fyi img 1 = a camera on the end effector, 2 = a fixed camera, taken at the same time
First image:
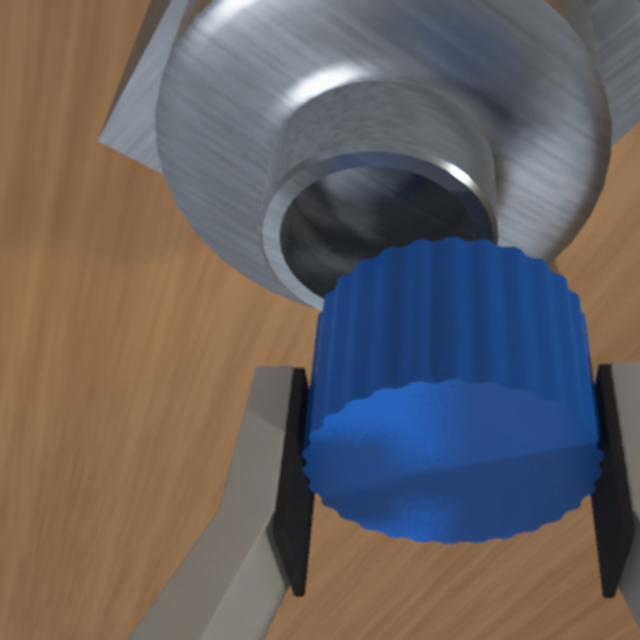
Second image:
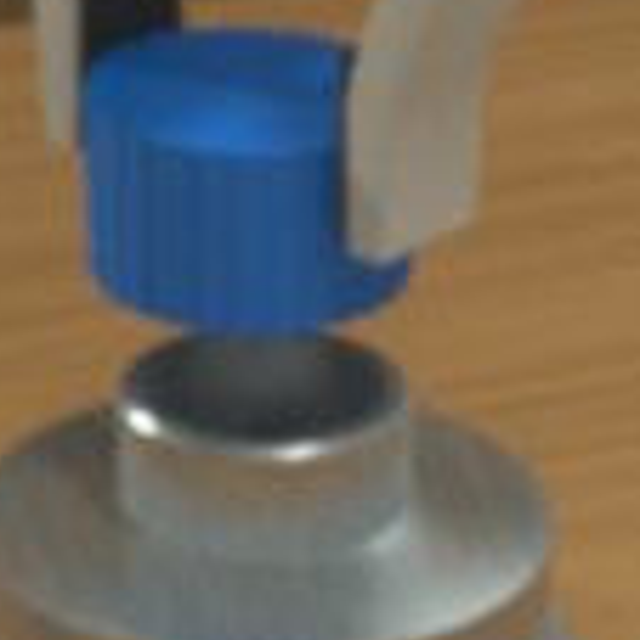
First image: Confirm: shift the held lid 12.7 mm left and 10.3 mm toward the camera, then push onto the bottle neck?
Yes. It's already straight, so go ahead.
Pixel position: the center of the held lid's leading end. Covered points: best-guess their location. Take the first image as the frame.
x=450, y=336
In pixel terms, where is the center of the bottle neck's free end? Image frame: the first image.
x=377, y=246
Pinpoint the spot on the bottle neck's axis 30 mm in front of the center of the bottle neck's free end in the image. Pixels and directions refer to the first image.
x=369, y=384
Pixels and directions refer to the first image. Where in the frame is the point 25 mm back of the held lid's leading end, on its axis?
x=451, y=458
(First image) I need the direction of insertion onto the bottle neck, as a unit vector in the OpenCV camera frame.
[0.03, -0.79, 0.61]
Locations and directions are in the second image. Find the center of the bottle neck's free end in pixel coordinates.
x=265, y=384
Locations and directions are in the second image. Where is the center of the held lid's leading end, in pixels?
x=250, y=265
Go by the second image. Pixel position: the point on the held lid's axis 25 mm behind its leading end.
x=250, y=105
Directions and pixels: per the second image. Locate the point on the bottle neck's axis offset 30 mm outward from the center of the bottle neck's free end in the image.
x=265, y=193
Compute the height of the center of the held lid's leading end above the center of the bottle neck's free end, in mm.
11.1 mm
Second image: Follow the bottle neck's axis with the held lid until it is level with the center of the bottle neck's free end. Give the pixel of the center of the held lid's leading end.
x=250, y=333
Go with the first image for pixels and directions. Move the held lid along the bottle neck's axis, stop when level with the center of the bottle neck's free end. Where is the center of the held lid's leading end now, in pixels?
x=449, y=290
